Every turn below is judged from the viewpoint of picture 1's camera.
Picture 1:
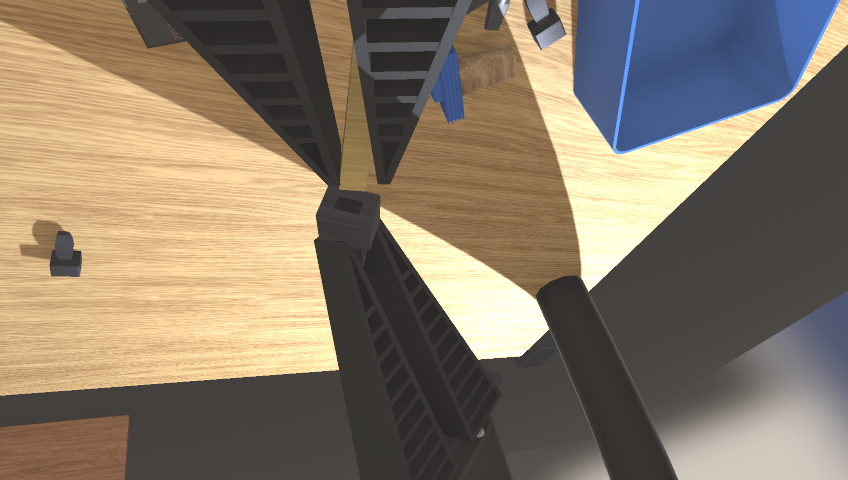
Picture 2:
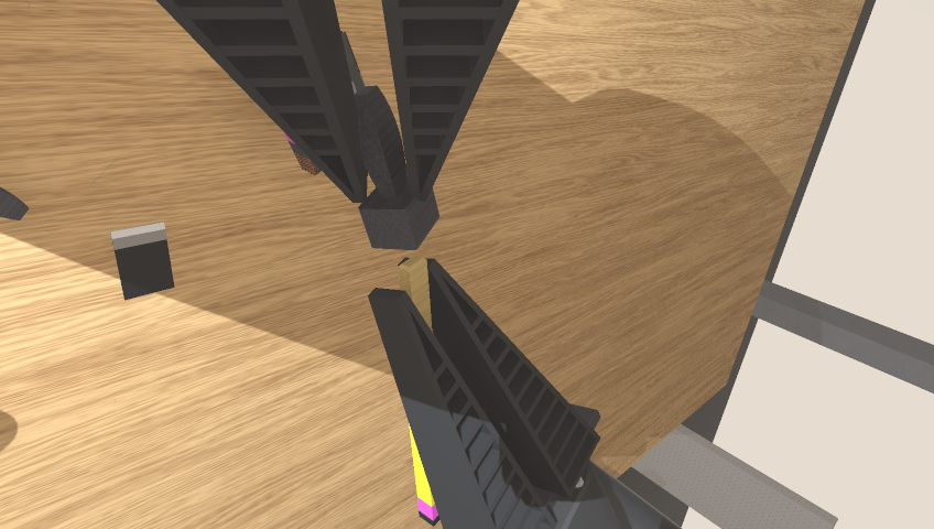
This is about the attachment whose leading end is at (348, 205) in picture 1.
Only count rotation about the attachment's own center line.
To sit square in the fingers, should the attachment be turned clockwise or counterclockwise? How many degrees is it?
22° clockwise
